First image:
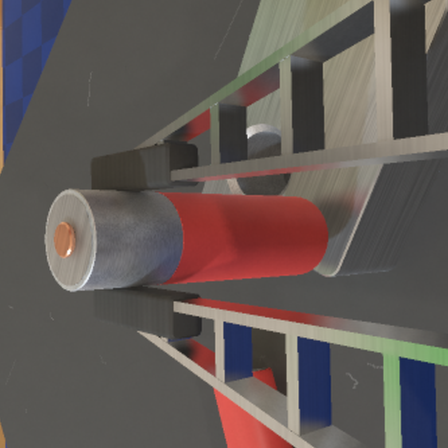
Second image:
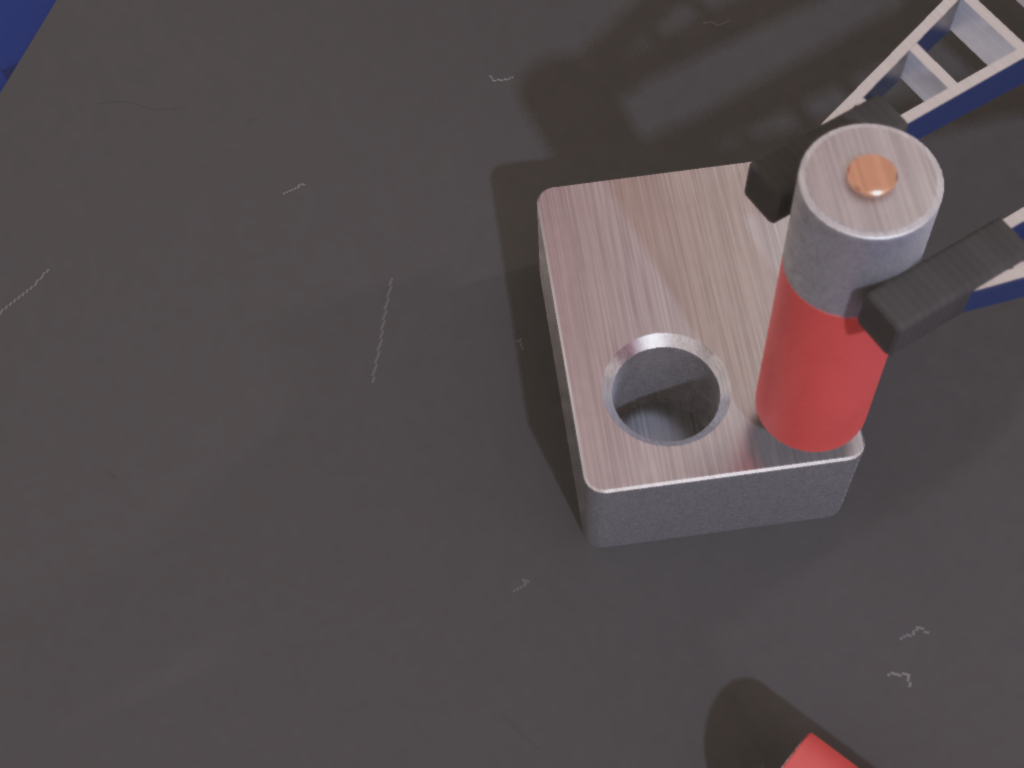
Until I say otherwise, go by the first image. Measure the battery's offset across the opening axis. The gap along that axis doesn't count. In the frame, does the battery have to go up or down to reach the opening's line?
It has to go up in the frame.
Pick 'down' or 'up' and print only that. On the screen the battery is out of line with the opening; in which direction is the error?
down
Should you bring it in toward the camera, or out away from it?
Out away from it
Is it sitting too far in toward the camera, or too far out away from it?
Too far in toward the camera
